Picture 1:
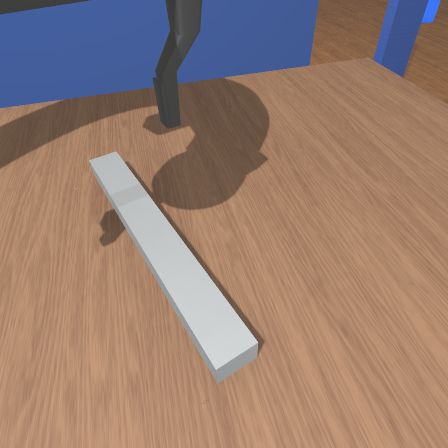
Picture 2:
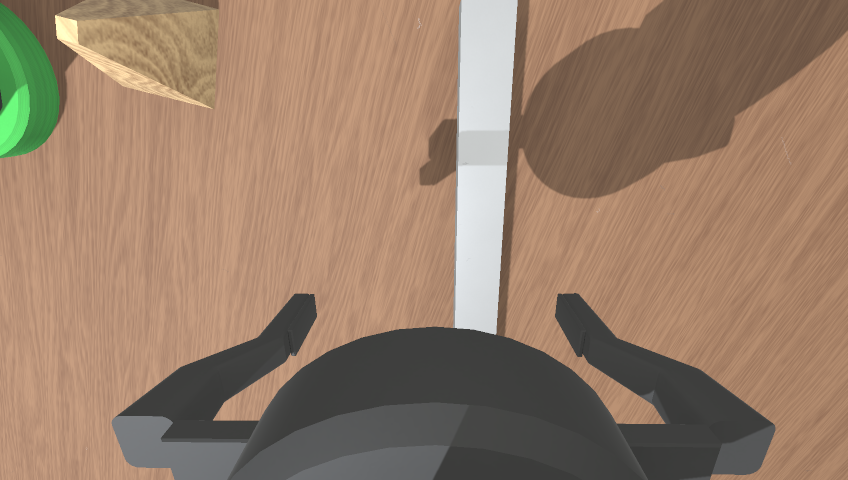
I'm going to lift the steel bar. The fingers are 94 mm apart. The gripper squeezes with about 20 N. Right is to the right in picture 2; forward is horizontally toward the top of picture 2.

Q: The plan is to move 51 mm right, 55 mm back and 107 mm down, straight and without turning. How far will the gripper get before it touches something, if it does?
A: About 117 mm

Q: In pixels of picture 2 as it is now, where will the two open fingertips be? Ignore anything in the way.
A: (439, 297) and (573, 297)

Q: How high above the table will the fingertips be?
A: -12 mm
